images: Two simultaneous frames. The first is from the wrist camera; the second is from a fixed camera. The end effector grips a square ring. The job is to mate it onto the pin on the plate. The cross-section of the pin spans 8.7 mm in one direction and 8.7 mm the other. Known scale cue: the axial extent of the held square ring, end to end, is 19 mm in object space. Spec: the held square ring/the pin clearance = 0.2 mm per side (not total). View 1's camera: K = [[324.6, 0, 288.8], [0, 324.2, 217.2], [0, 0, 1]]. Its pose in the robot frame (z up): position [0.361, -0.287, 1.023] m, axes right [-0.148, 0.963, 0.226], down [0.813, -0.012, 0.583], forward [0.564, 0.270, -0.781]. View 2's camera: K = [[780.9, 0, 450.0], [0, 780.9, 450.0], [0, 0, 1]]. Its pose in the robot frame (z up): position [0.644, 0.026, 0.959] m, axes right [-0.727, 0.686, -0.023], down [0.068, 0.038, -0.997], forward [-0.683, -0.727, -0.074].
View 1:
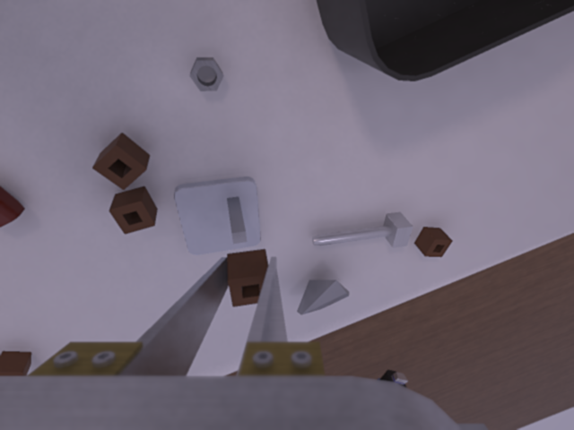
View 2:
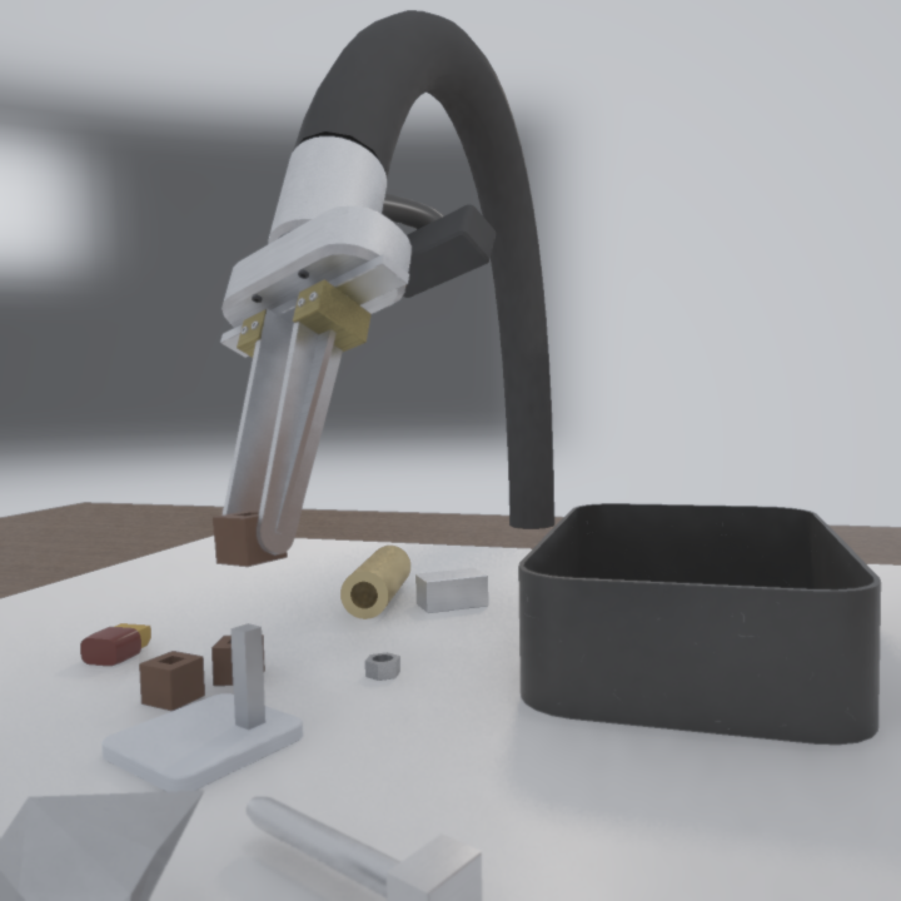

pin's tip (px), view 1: (239, 237)
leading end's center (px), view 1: (248, 264)
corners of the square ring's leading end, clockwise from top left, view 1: (226, 253), (265, 248), (267, 274), (231, 280)
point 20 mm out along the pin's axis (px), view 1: (243, 259)
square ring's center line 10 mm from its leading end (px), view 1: (249, 277)
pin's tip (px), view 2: (246, 627)
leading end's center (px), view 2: (252, 561)
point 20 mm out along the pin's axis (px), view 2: (244, 579)
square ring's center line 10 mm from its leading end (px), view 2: (250, 536)
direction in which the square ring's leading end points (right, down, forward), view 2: [0.06, 1.00, 0.04]
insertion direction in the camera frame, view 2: [0.02, 1.00, 0.07]
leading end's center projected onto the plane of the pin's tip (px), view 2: (254, 626)
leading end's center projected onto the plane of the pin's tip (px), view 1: (242, 233)
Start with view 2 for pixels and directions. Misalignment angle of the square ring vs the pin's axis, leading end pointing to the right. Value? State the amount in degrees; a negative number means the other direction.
2
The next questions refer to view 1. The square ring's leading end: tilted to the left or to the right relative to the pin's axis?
right
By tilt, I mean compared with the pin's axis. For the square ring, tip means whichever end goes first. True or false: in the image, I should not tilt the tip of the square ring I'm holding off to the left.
False
